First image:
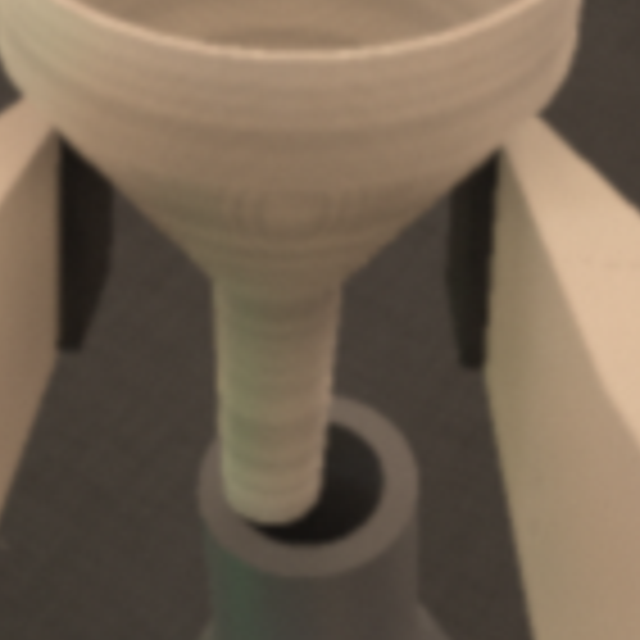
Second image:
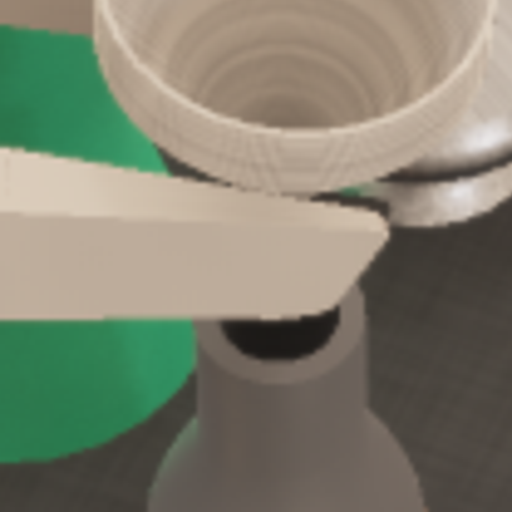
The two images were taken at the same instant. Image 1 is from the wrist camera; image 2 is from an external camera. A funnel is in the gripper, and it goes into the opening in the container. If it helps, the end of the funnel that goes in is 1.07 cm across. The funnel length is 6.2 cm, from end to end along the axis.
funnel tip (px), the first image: [271, 483]
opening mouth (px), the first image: [308, 480]
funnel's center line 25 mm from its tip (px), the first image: [277, 276]
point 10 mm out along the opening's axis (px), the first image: [303, 407]
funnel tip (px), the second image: [269, 288]
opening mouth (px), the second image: [279, 313]
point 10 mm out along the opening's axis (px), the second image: [277, 261]
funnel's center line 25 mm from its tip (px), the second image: [280, 167]
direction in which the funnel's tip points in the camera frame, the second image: [-0.10, 0.57, 0.81]
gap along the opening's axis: 0 mm
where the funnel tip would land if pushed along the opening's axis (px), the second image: [269, 291]
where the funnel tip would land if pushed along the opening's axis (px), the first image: [271, 486]
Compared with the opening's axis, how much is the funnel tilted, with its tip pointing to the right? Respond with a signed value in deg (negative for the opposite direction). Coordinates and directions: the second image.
-4
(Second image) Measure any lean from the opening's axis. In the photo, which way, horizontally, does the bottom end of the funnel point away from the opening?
Left
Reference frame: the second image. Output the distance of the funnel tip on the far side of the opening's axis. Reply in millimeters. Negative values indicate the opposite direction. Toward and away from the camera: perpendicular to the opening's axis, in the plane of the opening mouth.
3
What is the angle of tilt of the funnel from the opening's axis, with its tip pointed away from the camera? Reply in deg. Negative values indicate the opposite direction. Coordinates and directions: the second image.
4
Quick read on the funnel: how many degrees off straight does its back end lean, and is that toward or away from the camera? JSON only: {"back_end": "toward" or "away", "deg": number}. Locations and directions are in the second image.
{"back_end": "toward", "deg": 4}
